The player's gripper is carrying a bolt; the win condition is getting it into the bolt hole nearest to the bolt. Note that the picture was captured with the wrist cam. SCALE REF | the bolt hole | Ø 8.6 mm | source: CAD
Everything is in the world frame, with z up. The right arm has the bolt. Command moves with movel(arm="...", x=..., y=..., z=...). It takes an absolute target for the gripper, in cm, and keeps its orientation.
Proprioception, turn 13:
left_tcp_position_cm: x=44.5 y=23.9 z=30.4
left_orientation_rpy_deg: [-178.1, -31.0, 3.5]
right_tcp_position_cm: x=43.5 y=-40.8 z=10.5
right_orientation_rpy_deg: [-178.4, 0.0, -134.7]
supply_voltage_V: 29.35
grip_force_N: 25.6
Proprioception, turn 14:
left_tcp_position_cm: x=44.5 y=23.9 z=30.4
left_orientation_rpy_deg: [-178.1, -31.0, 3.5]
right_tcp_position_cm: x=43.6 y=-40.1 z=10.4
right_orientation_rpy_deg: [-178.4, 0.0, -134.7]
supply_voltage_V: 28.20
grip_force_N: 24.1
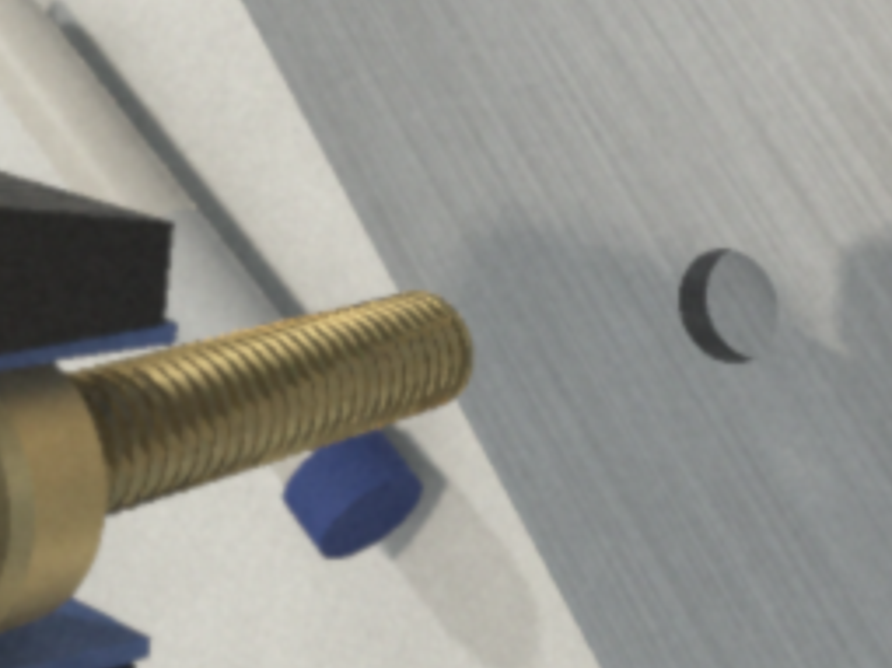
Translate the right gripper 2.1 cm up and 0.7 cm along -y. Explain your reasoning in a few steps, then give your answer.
Now at x=43.6 y=-40.1 z=10.4
Move by x=0.0 y=-0.7 z=2.1
x: 43.6 + 0.0 = 43.6
y: -40.1 - 0.7 = -40.8
z: 10.4 + 2.1 = 12.5
Final answer: movel(arm="right", x=43.6, y=-40.8, z=12.5)
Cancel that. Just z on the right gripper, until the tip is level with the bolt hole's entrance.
movel(arm="right", x=43.6, y=-40.1, z=7.0)
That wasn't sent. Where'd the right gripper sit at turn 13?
x=43.5 y=-40.8 z=10.5
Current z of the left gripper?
30.4
